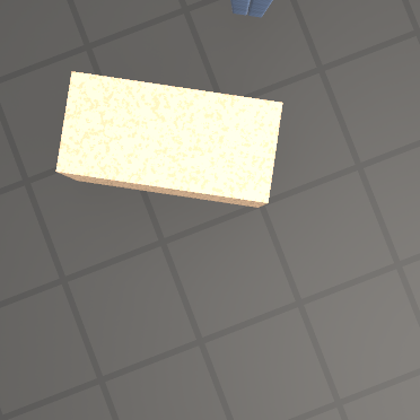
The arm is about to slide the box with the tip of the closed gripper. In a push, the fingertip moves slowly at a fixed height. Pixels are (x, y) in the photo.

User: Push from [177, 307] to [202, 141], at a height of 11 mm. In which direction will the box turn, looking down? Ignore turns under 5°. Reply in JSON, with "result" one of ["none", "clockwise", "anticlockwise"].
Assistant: {"result": "anticlockwise"}

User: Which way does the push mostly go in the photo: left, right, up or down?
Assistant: up
